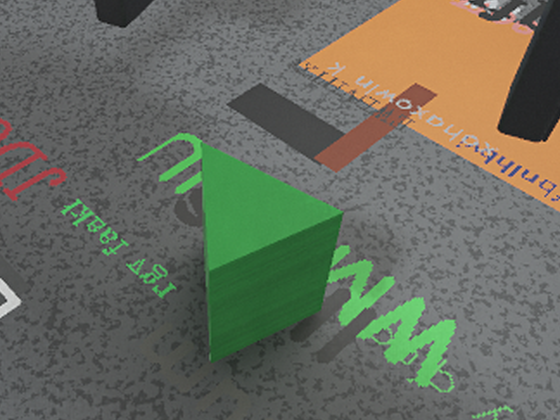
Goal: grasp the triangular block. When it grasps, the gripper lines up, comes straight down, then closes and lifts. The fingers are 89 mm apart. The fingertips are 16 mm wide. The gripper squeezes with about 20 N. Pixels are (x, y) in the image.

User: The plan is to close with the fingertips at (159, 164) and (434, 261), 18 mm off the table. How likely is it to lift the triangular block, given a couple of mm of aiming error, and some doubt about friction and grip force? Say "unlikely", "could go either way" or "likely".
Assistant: could go either way
